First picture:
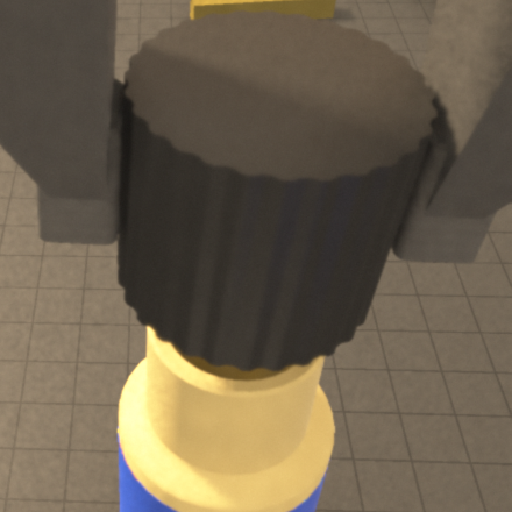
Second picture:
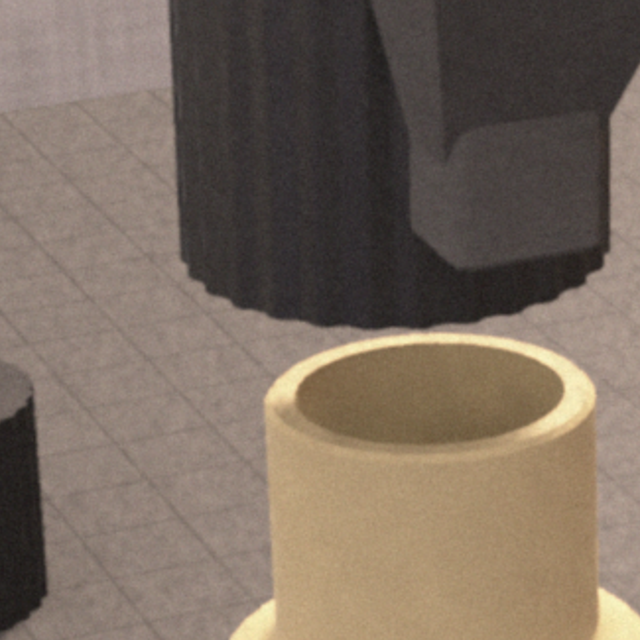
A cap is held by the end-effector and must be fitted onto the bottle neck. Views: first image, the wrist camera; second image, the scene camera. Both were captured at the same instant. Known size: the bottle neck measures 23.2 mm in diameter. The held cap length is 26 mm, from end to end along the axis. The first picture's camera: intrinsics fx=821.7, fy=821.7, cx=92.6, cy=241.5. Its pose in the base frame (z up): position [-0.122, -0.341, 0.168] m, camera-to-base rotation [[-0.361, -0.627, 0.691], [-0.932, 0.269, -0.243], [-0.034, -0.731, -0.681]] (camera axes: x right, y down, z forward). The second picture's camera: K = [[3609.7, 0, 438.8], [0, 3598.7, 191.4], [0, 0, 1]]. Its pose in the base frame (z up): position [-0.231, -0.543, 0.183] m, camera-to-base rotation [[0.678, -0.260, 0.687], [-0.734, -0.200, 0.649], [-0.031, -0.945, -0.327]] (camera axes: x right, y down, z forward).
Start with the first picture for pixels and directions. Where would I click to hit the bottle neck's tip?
[237, 321]

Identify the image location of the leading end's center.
[242, 271]

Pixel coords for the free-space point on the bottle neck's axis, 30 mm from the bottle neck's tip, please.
[261, 129]

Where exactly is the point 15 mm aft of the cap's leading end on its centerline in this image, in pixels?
[260, 171]

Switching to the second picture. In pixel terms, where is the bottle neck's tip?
[429, 391]

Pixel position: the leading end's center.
[395, 245]

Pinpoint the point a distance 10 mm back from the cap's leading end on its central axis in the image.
[392, 109]

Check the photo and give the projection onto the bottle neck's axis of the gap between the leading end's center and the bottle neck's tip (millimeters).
11.1

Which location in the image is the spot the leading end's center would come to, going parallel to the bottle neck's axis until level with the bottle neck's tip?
[401, 394]

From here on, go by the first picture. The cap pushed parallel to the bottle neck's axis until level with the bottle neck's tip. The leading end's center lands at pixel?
[234, 333]

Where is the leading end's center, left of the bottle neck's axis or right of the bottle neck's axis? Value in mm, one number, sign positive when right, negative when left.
-0.2

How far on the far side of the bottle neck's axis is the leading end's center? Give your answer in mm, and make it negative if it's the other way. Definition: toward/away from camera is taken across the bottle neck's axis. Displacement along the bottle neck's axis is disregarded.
-2.0

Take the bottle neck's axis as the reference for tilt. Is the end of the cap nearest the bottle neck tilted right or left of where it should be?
left
